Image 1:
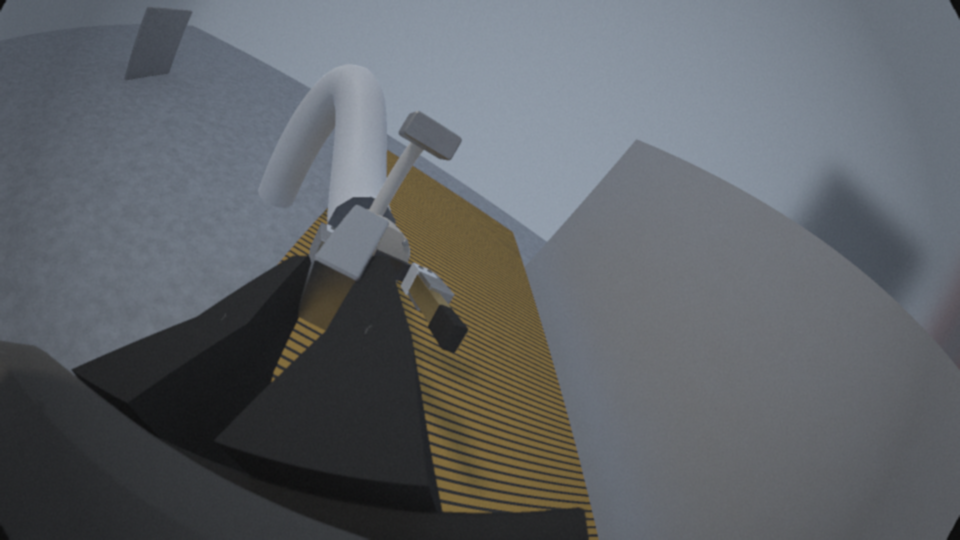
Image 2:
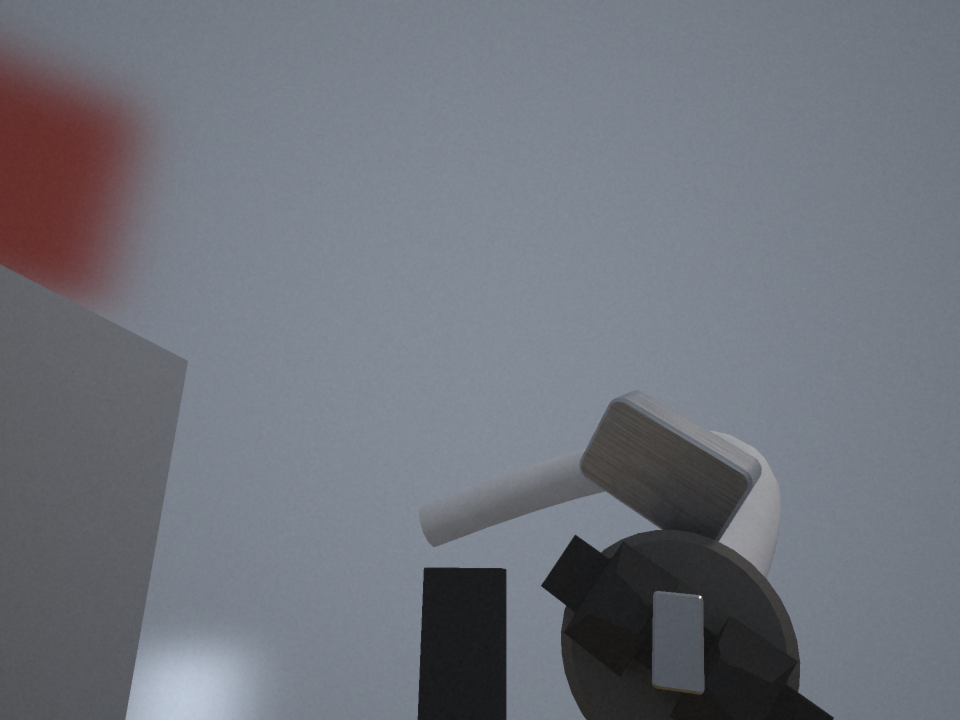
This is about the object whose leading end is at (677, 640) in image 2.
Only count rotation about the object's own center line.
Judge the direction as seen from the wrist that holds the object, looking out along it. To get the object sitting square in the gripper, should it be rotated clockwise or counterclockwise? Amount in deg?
counterclockwise, 31°
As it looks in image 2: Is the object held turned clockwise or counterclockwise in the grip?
counterclockwise
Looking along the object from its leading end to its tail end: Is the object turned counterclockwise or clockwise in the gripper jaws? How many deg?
counterclockwise, 31°
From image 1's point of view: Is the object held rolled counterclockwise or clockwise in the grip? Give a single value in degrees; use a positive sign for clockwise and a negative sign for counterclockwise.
31
